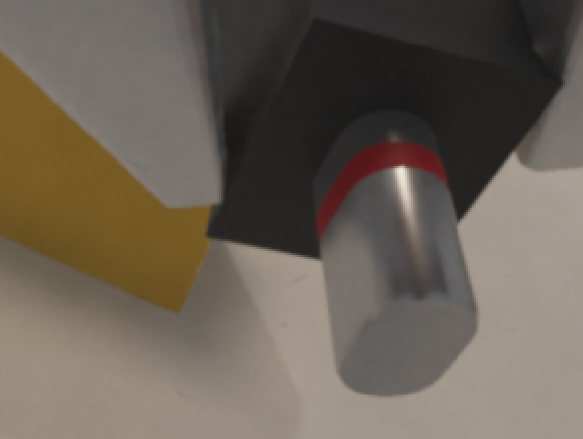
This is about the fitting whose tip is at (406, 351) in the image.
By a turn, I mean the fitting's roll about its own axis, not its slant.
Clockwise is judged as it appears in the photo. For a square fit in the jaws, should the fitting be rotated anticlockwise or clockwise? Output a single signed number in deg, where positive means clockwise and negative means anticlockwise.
-22
